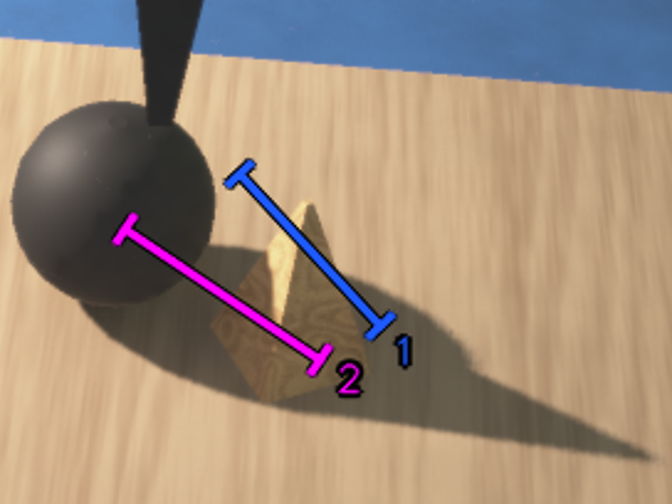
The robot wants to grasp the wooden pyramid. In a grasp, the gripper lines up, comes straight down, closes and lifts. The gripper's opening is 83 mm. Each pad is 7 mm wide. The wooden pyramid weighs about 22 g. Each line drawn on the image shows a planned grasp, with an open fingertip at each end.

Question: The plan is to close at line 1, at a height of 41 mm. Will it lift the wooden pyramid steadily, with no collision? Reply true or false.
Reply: true
